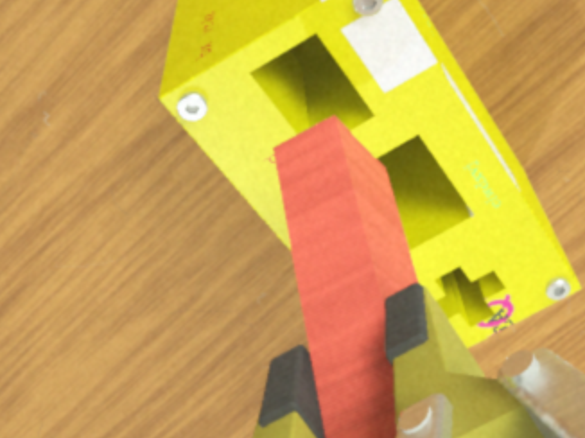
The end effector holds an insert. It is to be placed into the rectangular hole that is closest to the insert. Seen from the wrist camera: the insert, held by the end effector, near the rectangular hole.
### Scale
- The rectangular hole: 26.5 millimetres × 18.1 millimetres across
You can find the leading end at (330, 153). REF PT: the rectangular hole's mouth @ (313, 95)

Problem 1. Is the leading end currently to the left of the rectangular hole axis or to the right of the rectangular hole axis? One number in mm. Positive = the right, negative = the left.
1.8
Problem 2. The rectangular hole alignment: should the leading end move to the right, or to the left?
Left
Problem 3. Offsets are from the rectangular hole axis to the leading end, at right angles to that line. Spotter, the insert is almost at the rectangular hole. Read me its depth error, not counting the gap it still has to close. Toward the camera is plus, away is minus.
-3.4 mm
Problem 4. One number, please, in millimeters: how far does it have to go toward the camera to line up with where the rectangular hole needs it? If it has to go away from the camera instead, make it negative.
+3.4 mm
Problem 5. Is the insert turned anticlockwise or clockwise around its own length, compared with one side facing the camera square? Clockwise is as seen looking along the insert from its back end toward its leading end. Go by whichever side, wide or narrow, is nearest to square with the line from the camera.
Anticlockwise
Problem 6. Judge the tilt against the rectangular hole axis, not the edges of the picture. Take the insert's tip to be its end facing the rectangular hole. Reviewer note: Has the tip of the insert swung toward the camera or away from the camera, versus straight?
The tip has swung 19° toward the camera.
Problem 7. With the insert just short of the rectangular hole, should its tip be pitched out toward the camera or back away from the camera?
Back away from the camera
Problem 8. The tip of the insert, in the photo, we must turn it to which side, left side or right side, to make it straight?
right
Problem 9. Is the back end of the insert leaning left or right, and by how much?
Right, 4°
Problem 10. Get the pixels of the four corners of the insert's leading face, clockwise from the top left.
(279, 143), (331, 116), (377, 163), (328, 187)
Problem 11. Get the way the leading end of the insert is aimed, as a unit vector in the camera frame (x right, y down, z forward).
[-0.22, -0.71, 0.67]
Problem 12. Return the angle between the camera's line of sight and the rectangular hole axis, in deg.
30°
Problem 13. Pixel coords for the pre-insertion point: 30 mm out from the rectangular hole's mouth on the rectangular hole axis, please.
(323, 168)
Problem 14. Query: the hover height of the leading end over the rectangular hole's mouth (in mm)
20.2 mm
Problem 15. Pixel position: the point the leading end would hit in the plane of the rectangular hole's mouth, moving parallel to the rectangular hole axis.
(323, 106)
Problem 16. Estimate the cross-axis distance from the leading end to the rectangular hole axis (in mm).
3.8 mm
